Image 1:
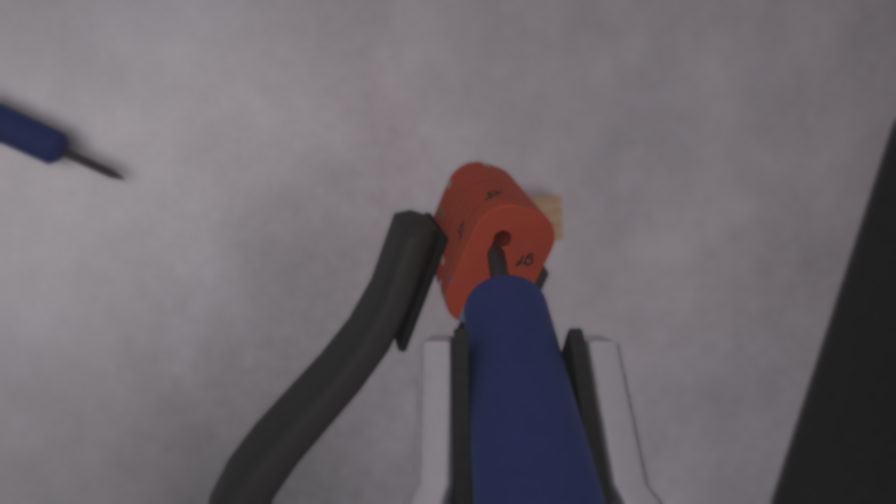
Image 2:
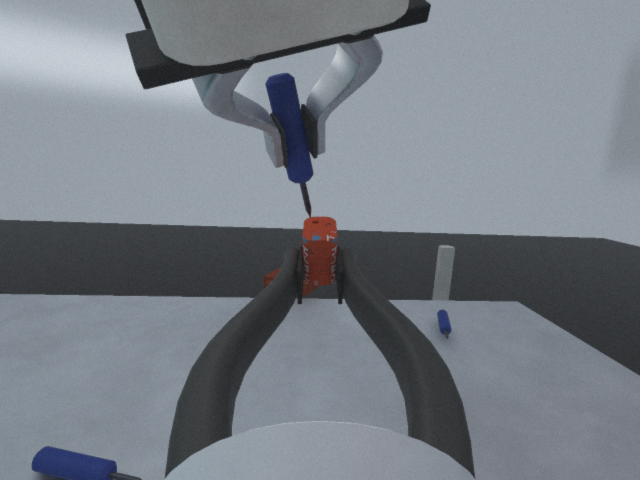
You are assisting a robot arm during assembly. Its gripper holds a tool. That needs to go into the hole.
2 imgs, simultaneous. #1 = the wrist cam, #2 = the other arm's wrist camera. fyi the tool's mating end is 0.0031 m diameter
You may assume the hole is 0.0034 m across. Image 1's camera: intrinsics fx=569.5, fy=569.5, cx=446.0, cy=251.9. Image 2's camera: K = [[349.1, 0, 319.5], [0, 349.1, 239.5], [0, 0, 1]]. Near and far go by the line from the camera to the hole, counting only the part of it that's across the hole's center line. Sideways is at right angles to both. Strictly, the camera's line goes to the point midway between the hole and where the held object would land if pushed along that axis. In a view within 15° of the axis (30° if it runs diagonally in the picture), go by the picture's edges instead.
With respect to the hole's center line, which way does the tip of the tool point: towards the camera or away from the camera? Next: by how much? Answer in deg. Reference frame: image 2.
3.7° away
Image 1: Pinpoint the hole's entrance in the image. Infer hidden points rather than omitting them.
(502, 239)
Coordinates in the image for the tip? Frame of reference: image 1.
(493, 242)
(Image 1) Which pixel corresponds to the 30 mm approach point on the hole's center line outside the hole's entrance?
(562, 332)
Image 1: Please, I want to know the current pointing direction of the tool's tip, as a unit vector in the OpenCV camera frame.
[0.00, -0.46, 0.89]
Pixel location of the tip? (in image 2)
(310, 217)
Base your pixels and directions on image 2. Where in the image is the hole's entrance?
(315, 222)
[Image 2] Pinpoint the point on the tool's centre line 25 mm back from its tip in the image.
(299, 170)
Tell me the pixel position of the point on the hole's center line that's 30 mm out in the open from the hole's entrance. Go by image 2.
(315, 163)
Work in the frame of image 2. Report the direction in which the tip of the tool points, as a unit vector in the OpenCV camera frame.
[0.18, 0.83, 0.53]
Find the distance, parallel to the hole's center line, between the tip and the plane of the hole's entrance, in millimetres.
2.5 mm
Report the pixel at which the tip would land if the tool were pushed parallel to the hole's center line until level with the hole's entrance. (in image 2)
(310, 222)
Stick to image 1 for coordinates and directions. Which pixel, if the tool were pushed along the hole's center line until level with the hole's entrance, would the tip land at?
(490, 236)
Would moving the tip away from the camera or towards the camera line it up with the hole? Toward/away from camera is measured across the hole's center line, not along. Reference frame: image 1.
Away
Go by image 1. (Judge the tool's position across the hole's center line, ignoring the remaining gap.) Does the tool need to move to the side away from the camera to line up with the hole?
Yes
